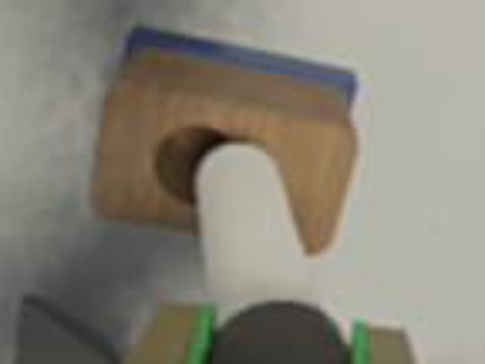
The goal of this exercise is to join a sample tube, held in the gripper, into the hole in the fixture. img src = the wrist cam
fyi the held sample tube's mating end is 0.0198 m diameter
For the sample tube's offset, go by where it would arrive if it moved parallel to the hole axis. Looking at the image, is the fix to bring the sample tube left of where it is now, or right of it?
The fix is to bring it left.

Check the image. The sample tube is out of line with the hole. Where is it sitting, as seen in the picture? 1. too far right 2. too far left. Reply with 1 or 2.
1

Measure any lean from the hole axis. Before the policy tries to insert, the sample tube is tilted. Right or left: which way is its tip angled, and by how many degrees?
Left, 8 degrees

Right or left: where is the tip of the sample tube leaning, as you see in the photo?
left

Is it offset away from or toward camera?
Toward

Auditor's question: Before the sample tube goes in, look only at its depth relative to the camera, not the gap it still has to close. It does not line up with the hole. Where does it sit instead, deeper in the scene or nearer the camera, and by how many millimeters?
Nearer the camera, 5.4 mm
